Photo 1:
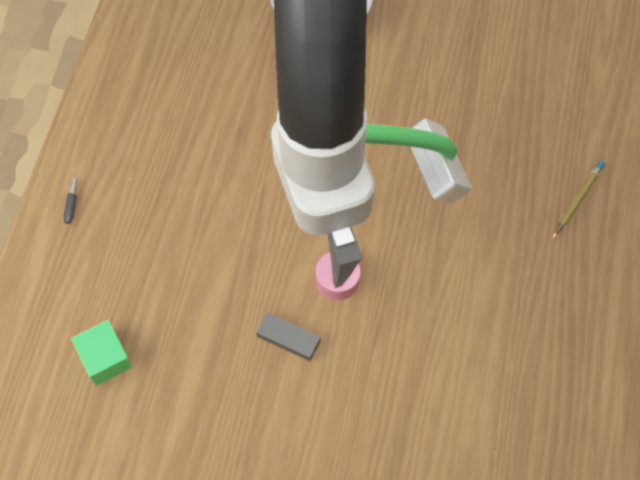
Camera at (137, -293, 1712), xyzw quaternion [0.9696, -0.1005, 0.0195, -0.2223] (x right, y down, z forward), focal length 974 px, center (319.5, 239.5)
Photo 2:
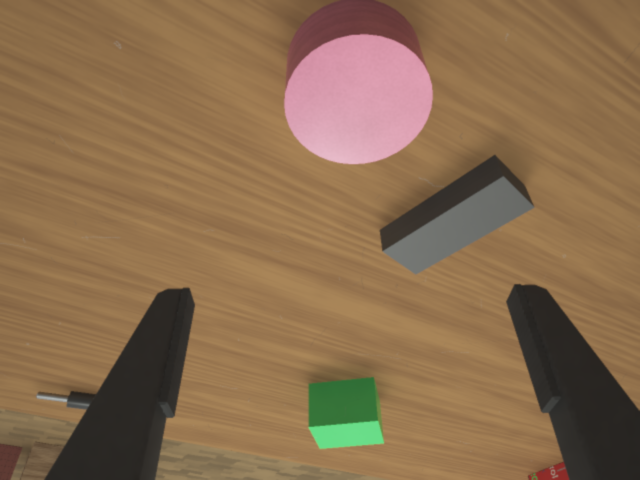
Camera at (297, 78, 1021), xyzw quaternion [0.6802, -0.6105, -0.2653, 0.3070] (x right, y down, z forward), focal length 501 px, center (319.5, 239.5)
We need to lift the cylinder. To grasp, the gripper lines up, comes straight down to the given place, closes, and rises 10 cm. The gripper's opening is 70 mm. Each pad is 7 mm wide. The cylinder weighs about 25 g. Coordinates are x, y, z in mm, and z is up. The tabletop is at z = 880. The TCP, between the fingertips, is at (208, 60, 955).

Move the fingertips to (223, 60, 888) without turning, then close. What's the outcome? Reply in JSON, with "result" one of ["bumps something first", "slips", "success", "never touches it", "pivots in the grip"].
{"result": "success"}

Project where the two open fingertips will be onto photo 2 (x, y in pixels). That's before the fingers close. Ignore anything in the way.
(226, 77) and (468, 75)

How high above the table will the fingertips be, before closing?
8 mm

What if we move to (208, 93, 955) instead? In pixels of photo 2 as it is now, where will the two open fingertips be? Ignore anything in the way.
(35, 286) and (362, 283)

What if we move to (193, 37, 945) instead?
(293, 303) and (560, 300)

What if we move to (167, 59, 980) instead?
(195, 473) and (476, 469)
